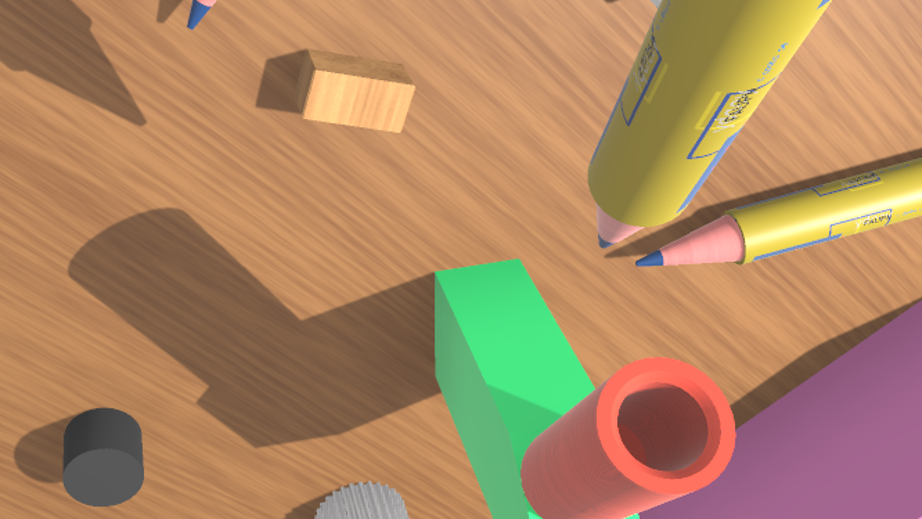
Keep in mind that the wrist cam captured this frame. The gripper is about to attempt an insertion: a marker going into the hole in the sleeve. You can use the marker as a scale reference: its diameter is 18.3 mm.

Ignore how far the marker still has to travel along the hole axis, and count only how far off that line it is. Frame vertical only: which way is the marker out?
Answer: Toward the top
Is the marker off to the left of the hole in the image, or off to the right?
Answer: It's off to the left.
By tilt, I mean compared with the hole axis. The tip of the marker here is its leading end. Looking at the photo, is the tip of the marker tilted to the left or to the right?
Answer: To the right.
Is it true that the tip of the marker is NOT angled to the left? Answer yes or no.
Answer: yes
